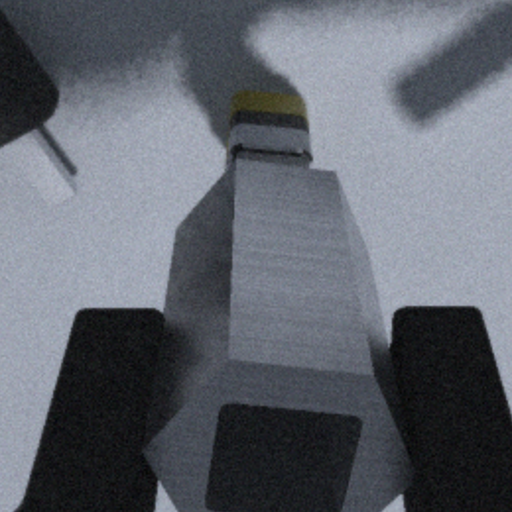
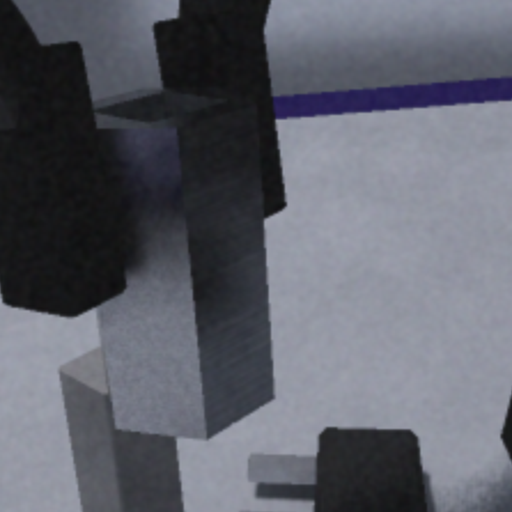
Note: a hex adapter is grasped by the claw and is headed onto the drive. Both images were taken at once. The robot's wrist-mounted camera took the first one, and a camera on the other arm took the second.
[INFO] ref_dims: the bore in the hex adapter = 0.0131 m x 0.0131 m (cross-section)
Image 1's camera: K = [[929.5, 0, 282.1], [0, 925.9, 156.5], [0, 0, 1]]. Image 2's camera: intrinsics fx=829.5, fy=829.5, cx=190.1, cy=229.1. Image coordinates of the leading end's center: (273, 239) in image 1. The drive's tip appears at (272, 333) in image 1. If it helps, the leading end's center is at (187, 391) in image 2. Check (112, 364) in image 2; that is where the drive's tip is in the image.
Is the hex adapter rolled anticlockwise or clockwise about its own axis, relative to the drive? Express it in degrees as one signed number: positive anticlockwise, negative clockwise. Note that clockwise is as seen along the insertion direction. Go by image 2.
-2.1

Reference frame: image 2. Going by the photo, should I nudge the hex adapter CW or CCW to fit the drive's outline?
Nudge it 2.1° CCW.

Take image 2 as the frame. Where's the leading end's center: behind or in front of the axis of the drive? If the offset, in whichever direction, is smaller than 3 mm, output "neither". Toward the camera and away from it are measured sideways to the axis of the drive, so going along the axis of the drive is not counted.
In front

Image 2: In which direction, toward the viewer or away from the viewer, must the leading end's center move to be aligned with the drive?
Away

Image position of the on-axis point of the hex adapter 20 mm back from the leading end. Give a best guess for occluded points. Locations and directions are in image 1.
(276, 326)

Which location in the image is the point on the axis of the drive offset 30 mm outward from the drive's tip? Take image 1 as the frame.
(277, 493)

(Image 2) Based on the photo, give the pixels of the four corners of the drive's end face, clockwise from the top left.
(55, 368), (118, 337), (169, 360), (105, 395)

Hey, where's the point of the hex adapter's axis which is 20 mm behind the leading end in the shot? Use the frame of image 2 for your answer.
(174, 264)

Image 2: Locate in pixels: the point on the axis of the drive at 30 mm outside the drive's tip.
(87, 181)

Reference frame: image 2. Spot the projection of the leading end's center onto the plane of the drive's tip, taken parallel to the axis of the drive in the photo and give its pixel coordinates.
(187, 392)

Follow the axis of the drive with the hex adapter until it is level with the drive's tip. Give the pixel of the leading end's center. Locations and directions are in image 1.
(273, 238)

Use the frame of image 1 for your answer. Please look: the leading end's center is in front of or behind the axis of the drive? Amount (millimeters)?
15 mm in front

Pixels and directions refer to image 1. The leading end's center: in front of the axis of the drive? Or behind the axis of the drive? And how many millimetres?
15 mm in front
